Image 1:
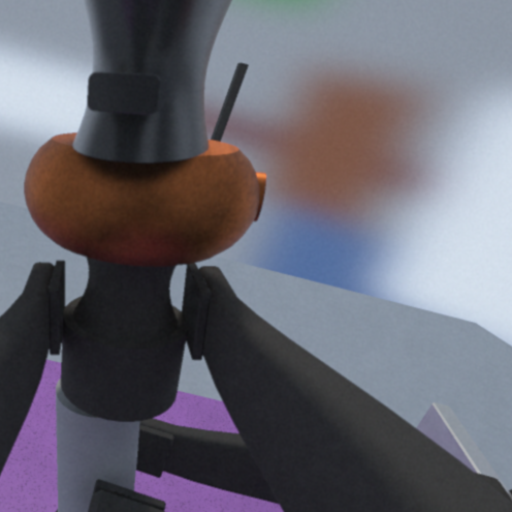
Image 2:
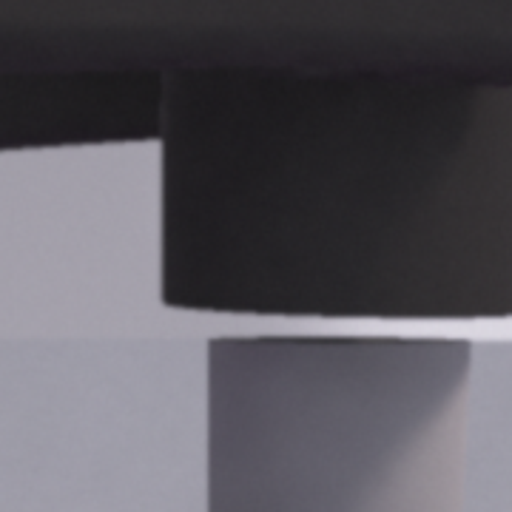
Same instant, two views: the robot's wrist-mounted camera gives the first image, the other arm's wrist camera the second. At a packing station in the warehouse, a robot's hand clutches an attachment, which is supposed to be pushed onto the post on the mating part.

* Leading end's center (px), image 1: (118, 384)
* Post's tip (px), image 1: (98, 389)
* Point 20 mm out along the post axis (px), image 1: (100, 320)
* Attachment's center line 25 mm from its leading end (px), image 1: (127, 294)
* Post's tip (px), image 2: (338, 339)
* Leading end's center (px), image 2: (342, 308)
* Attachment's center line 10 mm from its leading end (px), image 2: (348, 174)
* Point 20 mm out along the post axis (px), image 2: (344, 81)
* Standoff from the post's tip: 2.5 mm
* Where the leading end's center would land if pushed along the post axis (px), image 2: (341, 341)
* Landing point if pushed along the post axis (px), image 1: (117, 392)
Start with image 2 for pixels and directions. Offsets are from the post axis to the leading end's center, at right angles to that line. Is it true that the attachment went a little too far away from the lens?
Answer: No
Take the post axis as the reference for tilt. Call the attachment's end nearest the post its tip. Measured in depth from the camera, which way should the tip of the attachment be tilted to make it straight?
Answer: Toward the camera
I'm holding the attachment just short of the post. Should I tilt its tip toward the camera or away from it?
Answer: Toward the camera.
